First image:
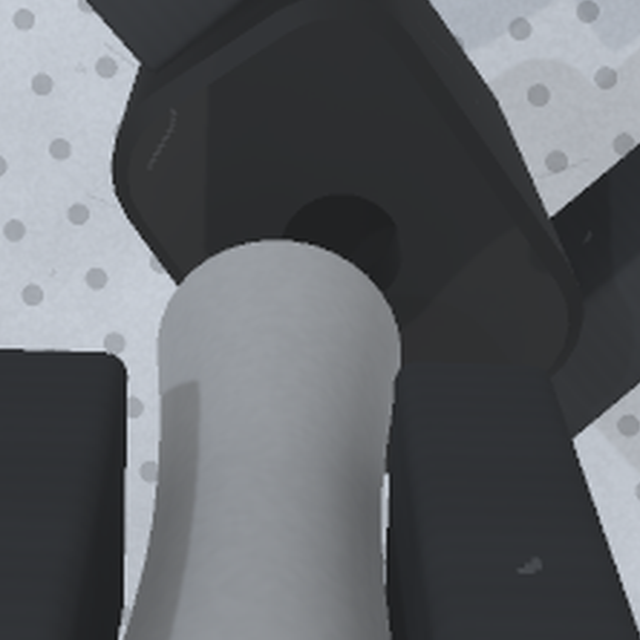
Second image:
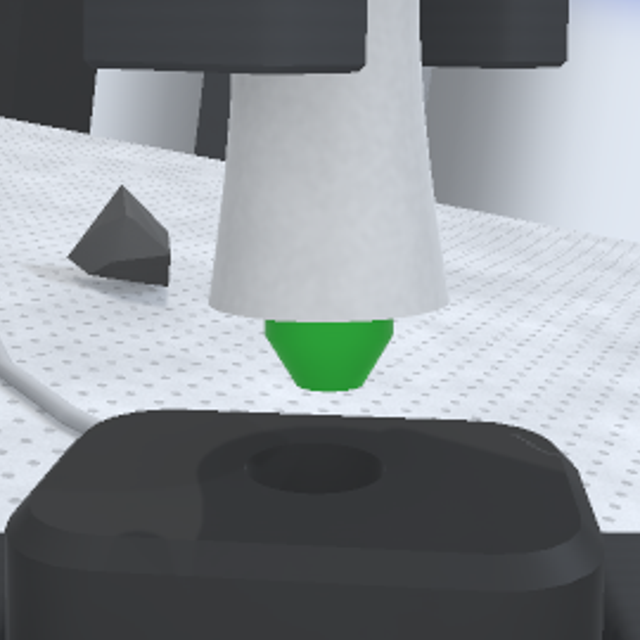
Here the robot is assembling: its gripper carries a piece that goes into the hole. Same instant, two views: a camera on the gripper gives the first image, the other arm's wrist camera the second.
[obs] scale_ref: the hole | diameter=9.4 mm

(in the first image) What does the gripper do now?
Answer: Swing the piece's tail end 2° right and 3° toward the camera, pivoting on its tip. Move the piece 4.6 mm right and 2.2 mm toward the camera. Then slide it straight in.

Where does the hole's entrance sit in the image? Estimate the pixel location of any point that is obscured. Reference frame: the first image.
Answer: (341, 252)

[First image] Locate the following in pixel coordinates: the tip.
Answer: (281, 308)

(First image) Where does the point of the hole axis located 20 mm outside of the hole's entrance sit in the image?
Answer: (353, 393)

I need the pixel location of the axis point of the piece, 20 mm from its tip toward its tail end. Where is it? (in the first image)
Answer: (269, 483)

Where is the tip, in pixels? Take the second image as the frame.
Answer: (329, 383)

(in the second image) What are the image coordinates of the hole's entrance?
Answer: (314, 466)

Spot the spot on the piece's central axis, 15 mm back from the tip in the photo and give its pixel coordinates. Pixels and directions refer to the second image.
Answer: (327, 171)

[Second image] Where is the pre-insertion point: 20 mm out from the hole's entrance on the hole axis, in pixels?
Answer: (317, 169)

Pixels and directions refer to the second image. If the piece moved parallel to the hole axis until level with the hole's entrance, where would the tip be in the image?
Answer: (329, 441)

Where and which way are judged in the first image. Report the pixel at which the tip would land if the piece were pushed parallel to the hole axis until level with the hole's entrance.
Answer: (281, 281)
